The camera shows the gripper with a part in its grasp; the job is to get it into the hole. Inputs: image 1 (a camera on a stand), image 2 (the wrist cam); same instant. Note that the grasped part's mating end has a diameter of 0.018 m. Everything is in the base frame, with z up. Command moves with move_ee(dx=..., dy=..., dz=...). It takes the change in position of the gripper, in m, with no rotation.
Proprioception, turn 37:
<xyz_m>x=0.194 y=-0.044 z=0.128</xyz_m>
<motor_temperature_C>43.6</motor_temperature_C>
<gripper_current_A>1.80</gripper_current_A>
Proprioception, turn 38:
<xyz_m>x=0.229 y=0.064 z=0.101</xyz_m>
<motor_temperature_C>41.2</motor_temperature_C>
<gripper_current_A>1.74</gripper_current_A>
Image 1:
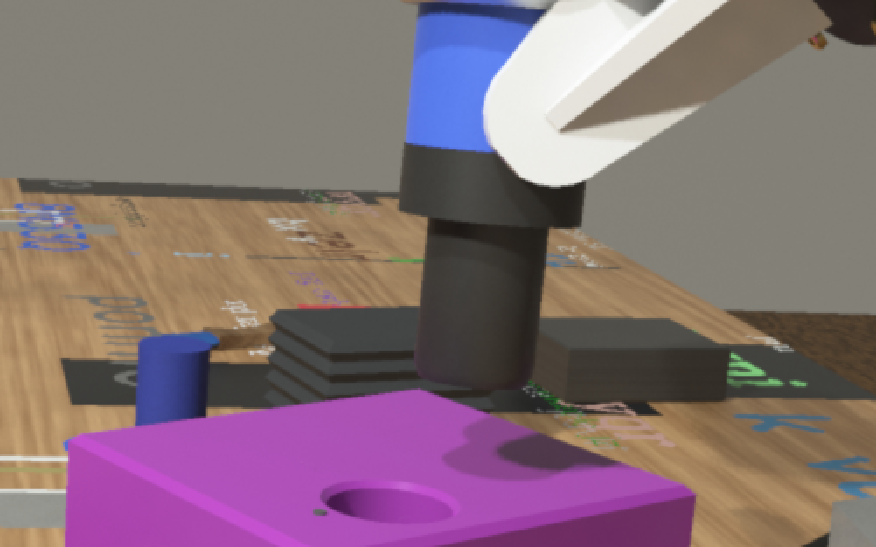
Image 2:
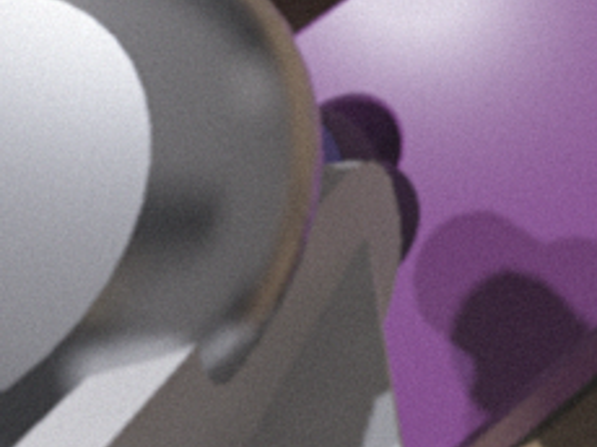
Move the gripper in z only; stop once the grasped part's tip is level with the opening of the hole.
move_ee(dx=0.000, dy=0.000, dz=-0.016)
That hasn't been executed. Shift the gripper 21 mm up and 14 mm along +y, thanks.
move_ee(dx=0.000, dy=0.014, dz=0.021)
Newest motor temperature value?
41.2 C
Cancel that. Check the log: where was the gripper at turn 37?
x=0.194 y=-0.044 z=0.128
